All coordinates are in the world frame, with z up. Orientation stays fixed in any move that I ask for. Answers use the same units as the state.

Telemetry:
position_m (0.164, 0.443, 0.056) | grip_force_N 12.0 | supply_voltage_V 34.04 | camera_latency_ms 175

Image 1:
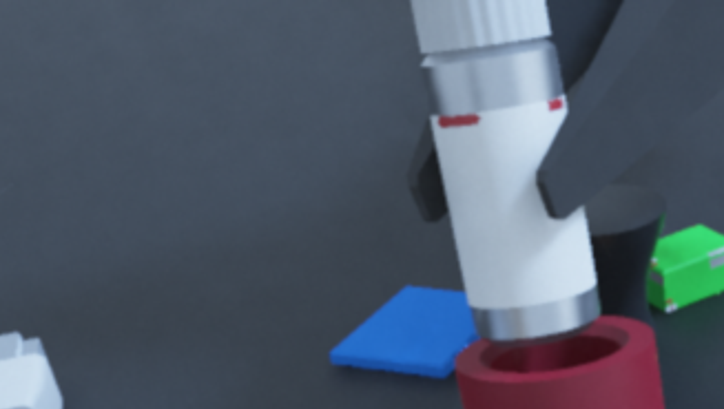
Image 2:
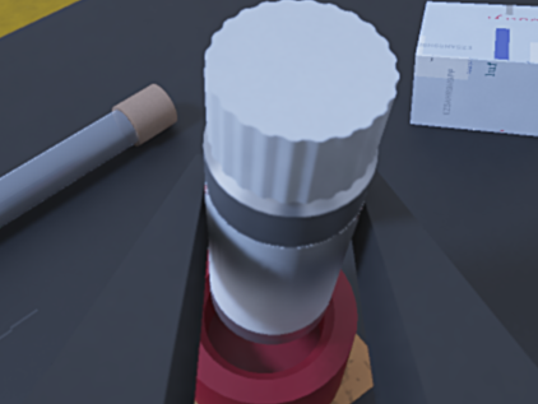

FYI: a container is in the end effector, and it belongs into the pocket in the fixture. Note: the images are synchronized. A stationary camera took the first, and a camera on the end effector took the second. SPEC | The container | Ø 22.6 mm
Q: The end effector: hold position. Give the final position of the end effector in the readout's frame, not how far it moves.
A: (0.164, 0.443, 0.056)

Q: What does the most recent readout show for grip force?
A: 12.0 N
